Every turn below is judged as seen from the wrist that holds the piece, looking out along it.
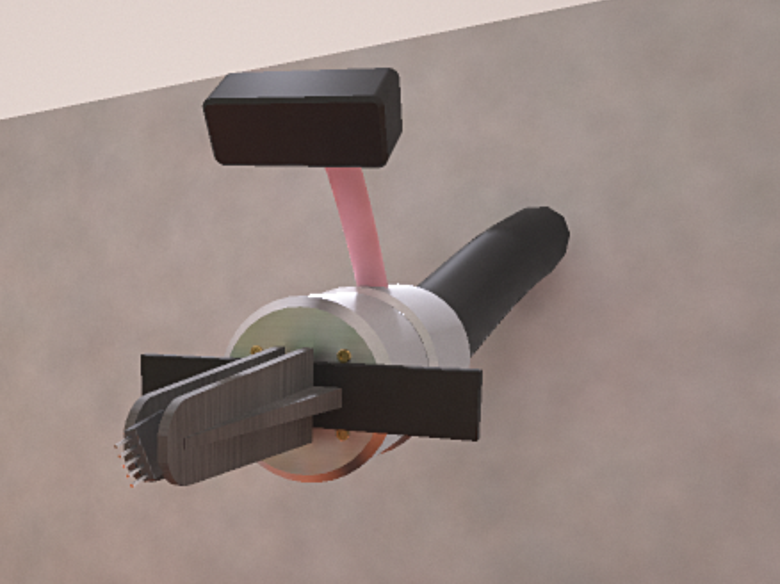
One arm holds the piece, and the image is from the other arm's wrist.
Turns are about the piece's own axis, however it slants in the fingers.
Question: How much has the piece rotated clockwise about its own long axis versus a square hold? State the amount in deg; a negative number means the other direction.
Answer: +18.8
